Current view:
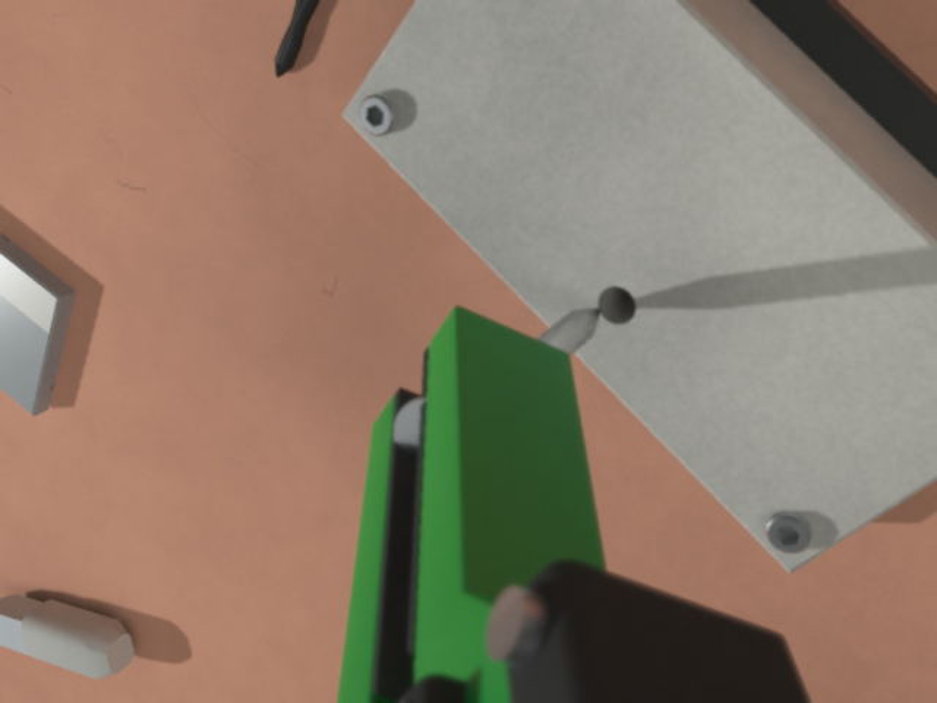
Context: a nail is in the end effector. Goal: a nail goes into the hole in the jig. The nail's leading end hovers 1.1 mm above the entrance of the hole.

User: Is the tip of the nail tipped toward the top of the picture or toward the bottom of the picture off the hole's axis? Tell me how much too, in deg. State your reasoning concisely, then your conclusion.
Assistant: Tip at (598, 309)
10 mm back along its center line: (571, 332)
If it were straight, that would be at (571, 333)
The difference has a component of 0.8 px toward the top of the picture
At about 6.91 px/mm, that's 0.8 / 6.91 = 0.1 mm
Its tail end leans asin(0.1 / 10) = 1° that way, so its tip points toward the bottom of the picture
Final answer: Down, 1 degree
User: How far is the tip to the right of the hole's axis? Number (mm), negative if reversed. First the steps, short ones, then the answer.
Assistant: Tip at (598, 309), hole at (616, 305)
Gap along the axis ≈ 1.1 mm
Pushed straight in, it lands at (601, 307)
Its miss has a component of 15.1 px to the left
Scale that way ≈ 6.73 px/mm
Offset = 15.1 / 6.73 = 2.2 mm
Final answer: -2.2
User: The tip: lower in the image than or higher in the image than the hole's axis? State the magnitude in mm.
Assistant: Lower, 0.7 mm
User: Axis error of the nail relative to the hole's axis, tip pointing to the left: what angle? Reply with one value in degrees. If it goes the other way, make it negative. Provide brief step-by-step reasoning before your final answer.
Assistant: Tip at (598, 309)
10 mm back along its center line: (571, 332)
If it were straight, that would be at (571, 333)
The difference has a component of 0.8 px to the left
At about 7.06 px/mm, that's 0.8 / 7.06 = 0.1 mm
Its tail end leans asin(0.1 / 10) = 1° that way, so its tip points to the right
Final answer: -1
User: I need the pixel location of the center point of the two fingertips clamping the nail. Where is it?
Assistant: (468, 392)
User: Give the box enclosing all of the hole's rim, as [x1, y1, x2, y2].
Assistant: [597, 286, 635, 324]
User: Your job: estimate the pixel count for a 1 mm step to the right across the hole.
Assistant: 6.8
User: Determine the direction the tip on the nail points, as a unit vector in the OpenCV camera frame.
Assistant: [0.48, -0.33, 0.82]
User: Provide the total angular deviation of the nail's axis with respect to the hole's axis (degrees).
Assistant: 1 degree
